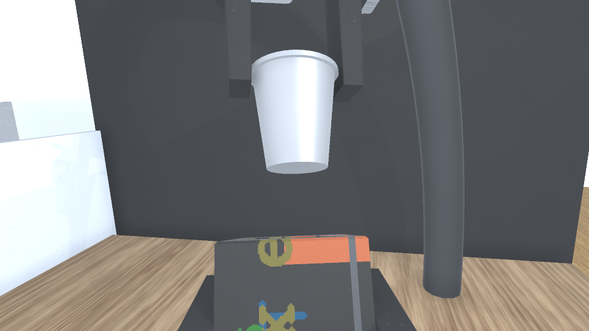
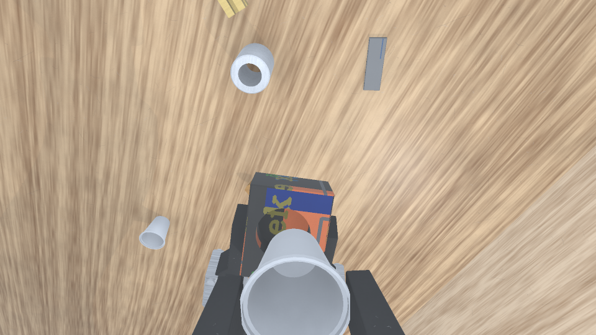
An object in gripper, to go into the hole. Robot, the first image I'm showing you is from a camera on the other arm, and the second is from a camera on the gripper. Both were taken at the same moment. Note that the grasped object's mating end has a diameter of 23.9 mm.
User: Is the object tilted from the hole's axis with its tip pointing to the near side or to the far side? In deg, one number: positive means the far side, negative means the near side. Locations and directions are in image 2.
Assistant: 0
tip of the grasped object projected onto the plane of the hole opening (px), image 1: (300, 236)
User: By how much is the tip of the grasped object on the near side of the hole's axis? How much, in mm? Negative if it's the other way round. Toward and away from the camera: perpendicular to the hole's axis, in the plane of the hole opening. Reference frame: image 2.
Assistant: 2.0
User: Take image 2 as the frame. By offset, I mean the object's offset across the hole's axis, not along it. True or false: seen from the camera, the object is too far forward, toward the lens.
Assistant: True
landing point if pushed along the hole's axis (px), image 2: (292, 231)
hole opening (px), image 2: (283, 234)
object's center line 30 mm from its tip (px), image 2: (295, 292)
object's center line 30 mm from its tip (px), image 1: (294, 96)
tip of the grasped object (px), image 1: (297, 168)
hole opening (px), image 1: (287, 237)
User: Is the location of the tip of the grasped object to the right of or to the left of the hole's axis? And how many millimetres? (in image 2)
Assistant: right, 5.0 mm
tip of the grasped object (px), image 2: (293, 253)
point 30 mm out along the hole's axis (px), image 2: (282, 262)
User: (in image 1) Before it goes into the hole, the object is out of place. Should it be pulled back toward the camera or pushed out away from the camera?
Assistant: Pulled back
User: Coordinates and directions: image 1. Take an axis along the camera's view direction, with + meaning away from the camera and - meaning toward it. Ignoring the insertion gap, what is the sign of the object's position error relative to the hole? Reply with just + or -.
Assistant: +
